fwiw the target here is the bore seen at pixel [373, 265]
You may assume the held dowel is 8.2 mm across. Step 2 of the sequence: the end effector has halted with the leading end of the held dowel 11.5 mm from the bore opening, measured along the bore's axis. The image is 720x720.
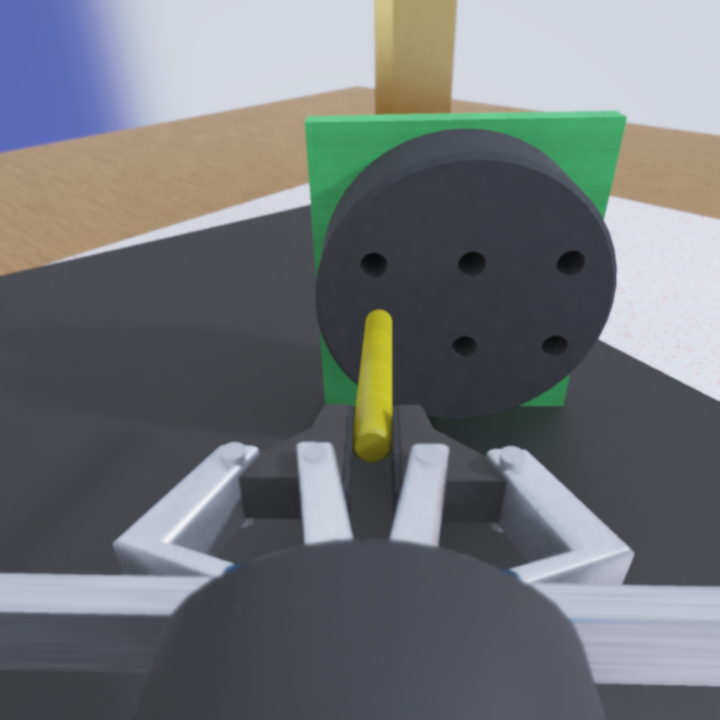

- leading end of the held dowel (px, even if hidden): (378, 321)
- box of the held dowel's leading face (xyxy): [368, 311, 389, 331]
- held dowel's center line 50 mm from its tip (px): (374, 392)
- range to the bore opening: 18.6 cm
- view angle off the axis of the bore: 25°
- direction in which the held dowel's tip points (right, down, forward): [0.05, -0.40, 0.91]
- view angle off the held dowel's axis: 20°
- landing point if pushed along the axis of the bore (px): (378, 303)
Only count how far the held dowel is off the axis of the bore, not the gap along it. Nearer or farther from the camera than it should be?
farther
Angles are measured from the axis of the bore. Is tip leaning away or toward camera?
away
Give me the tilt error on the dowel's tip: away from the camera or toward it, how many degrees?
Away from the camera, 10°
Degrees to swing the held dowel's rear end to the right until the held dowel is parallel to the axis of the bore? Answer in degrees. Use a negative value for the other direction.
1
